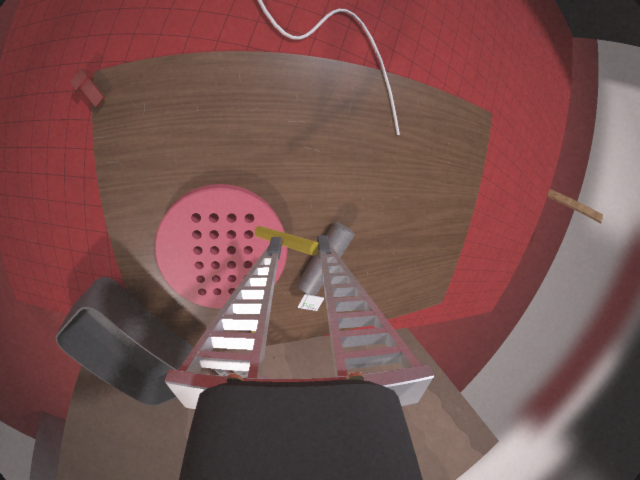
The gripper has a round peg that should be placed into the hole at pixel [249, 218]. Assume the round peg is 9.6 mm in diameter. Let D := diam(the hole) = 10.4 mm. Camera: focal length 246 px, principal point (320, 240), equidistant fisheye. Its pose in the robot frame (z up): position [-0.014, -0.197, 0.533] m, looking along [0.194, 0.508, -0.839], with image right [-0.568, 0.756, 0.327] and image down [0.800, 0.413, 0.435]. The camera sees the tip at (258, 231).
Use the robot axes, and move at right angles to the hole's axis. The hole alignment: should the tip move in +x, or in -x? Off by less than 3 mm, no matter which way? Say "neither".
+x
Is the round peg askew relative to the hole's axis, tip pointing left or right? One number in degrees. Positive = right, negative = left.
-33
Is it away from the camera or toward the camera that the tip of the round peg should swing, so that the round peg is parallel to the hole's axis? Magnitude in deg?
Toward, 1°
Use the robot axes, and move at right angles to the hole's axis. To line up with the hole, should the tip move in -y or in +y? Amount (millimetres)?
-y, 0.9 mm
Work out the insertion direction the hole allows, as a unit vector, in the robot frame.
[0.00, 0.00, -1.00]
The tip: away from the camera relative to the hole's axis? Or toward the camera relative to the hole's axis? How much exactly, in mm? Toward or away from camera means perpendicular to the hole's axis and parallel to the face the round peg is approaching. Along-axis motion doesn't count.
Toward, 5.0 mm
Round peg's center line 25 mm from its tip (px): (279, 237)
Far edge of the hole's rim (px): (250, 222)
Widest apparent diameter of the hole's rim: 10 px
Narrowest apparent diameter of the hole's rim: 9 px
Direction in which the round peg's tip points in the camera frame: [-0.79, -0.22, 0.57]
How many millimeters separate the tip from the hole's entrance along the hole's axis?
Hard to tell at this size: roughly 37 to 63 mm. A closer look would settle it.
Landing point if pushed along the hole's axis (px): (253, 212)
